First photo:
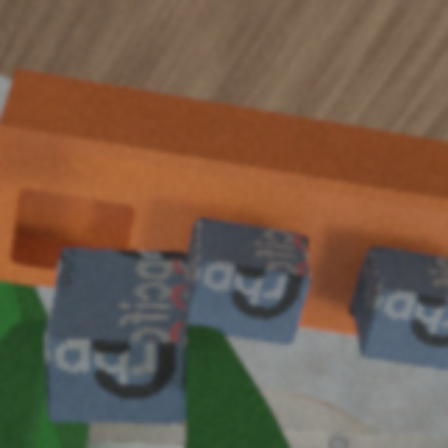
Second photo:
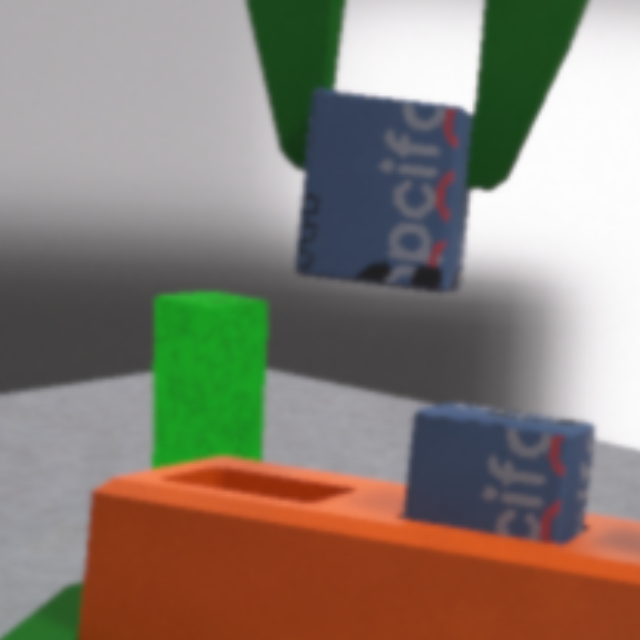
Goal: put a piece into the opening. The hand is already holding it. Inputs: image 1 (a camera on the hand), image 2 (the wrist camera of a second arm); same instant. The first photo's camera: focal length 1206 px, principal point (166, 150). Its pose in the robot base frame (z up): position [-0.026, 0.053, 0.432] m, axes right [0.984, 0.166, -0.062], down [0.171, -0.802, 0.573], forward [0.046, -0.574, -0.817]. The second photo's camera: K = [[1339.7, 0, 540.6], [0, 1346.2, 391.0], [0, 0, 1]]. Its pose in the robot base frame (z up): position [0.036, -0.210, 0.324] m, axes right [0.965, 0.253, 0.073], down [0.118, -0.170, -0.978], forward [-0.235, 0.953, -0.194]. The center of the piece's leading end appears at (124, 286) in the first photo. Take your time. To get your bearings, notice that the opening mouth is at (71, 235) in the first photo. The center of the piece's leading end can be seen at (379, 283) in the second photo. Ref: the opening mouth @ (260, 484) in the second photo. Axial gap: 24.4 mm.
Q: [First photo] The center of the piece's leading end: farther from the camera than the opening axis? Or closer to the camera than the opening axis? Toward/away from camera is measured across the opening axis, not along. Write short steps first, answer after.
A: The first photo: leading end at (124, 286), opening at (71, 235)
The second photo: leading end at (379, 283), opening at (260, 484)
Let g be the gap along the axis, d the offset away from the first photo's camera, and s the offset to the right in the first photo
s ≈ 8.9 mm
In the first photo it looks 5.9 mm out along the axis: 0.54 g + 0.84 d - 0.04 s = 5.9
In the second photo it looks 24.7 mm out along the axis: 0.99 g - 0.15 d - 0.07 s = 24.7
Solving: g = 24.3 mm, d = -8.2 mm
Answer: Closer

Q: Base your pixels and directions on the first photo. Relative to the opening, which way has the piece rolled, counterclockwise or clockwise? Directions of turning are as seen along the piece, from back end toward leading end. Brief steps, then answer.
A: Across its leading end, its midline runs from (65, 285) to (183, 288)
Matched to the opening, that would run from (65, 277) to (182, 295)
So it's rolled about 9° counterclockwise
Answer: Counterclockwise
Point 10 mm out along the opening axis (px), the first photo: (65, 269)
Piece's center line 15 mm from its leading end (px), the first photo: (118, 354)
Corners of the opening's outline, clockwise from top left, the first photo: (18, 186), (137, 206), (122, 281), (8, 263)
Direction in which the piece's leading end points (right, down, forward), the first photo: [0.02, -0.49, 0.87]
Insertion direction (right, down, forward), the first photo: [0.03, -0.47, 0.88]
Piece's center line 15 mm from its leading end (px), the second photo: (393, 156)
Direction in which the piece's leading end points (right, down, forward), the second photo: [-0.12, 0.99, 0.10]
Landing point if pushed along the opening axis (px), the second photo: (358, 486)
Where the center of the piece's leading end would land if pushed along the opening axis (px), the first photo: (133, 199)
